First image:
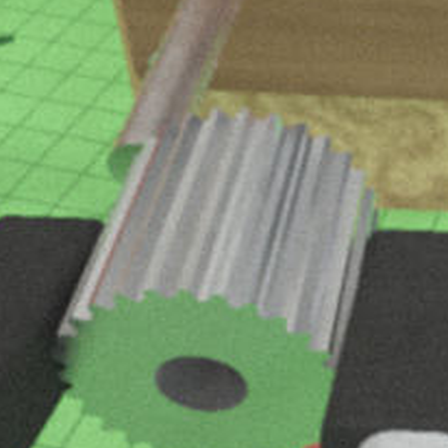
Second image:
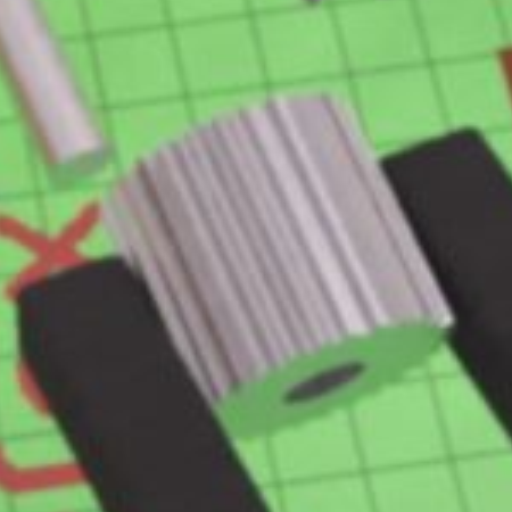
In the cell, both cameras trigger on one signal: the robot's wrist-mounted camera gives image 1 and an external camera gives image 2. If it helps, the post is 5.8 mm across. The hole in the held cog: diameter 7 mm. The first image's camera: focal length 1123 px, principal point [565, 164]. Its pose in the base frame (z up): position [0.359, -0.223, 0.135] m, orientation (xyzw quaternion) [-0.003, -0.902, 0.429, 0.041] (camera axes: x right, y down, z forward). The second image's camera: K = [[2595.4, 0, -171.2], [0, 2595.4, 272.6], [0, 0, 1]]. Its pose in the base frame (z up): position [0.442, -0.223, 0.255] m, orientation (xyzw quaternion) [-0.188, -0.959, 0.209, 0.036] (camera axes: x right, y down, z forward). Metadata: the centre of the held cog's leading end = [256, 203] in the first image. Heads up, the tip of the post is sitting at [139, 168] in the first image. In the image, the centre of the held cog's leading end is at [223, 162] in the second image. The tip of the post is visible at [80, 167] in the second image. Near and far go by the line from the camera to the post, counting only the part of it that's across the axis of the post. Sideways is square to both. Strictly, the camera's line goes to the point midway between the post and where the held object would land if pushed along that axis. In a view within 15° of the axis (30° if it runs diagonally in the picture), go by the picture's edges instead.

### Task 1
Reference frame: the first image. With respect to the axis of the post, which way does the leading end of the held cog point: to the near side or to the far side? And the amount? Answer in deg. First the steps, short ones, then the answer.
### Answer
If it were straight, the held cog would be seen about 43° from end-on
It's seen about 46° from end-on
Its back end leans 46 - 43 = 3° to the far side, so its leading end points to the near side
Final answer: 3° to the near side
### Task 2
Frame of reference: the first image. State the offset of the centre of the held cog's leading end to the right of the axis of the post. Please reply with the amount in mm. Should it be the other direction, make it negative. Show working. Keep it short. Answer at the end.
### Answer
Leading end at [256, 203], post at [139, 168]
Gap along the axis ≈ 3.5 mm
Pushed straight on, it lands at [263, 177]
Its miss has a component of 119.7 px right
Scale that way ≈ 11.43 px/mm
Offset = 119.7 / 11.43 = 10.5 mm
Final answer: 10.5
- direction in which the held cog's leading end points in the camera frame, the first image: [0.00, -0.67, 0.75]
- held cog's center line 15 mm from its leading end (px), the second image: [298, 326]
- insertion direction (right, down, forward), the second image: [-0.36, -0.85, 0.39]
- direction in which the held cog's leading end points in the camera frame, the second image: [-0.34, -0.87, 0.35]
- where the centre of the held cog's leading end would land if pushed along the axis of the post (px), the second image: [205, 126]
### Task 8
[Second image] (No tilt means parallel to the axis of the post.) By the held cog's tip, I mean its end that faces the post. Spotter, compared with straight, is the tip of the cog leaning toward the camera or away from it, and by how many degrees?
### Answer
Toward the camera, 2°
